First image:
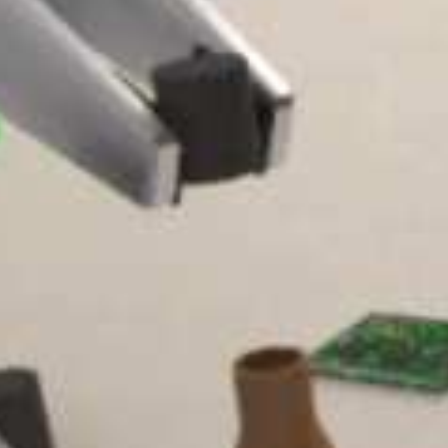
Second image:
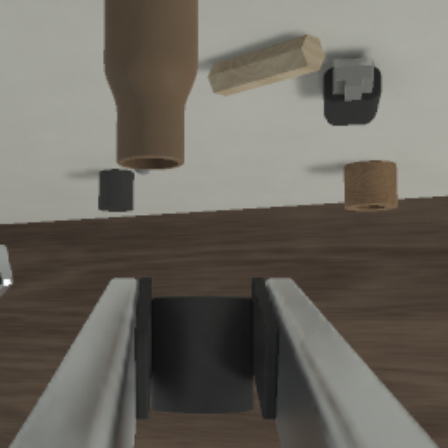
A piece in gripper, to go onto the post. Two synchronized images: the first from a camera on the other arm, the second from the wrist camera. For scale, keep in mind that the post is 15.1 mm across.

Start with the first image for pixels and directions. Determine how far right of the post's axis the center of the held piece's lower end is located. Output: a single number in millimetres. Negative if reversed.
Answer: -5
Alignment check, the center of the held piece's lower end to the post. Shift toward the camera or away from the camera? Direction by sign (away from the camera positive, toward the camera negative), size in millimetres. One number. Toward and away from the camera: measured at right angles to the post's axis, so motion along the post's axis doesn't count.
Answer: -26
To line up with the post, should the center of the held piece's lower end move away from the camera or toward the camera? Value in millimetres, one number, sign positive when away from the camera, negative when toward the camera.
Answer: -26
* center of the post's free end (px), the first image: (269, 360)
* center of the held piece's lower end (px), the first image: (214, 171)
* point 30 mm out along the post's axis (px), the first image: (248, 206)
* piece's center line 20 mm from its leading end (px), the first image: (199, 66)
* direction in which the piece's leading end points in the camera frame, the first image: [0.14, 0.85, 0.51]
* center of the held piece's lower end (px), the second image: (202, 297)
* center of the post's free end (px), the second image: (150, 163)
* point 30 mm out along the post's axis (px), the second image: (149, 299)
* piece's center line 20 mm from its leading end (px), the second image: (202, 406)
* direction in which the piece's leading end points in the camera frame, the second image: [0.00, -0.99, 0.12]
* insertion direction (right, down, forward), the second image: [0.00, -0.99, 0.12]
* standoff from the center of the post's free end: 30 mm
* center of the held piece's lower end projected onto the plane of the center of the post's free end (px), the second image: (202, 139)
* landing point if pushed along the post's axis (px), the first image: (236, 317)
